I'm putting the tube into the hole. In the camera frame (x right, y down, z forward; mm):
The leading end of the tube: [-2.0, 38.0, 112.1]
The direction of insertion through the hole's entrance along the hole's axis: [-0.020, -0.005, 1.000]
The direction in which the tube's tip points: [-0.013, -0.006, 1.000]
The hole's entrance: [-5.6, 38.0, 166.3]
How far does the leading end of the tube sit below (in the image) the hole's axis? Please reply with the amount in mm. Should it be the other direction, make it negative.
-0.3

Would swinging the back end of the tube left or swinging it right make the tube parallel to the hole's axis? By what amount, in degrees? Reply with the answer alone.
0°

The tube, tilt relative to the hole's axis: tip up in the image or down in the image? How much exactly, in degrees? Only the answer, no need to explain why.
0°

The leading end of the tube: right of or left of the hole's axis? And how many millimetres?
right, 2.5 mm
